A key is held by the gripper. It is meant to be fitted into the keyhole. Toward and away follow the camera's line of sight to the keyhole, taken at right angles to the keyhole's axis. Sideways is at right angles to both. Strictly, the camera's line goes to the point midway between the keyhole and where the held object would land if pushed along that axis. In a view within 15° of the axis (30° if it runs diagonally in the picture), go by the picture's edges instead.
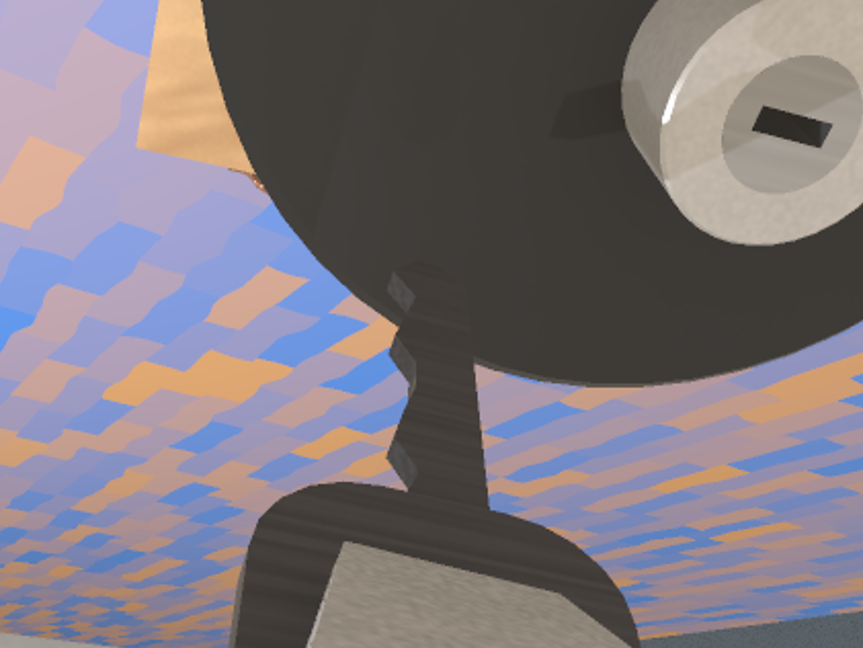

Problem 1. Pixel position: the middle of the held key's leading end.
[424, 273]

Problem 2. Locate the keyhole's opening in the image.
[792, 127]

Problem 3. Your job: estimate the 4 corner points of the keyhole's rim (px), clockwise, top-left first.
[762, 105], [833, 124], [820, 148], [750, 130]

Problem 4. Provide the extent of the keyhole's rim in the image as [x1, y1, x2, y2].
[750, 105, 833, 148]

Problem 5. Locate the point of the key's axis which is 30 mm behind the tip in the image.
[435, 487]

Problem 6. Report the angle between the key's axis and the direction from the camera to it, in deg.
30 degrees

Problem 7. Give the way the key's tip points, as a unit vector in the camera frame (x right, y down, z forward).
[-0.04, -0.61, 0.79]

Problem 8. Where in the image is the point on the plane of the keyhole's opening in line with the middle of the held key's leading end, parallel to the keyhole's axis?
[422, 266]

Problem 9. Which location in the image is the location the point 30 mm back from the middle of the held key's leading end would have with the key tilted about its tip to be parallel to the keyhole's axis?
[479, 481]

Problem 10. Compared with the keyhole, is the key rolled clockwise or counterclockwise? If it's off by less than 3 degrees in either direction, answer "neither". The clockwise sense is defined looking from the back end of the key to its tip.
neither
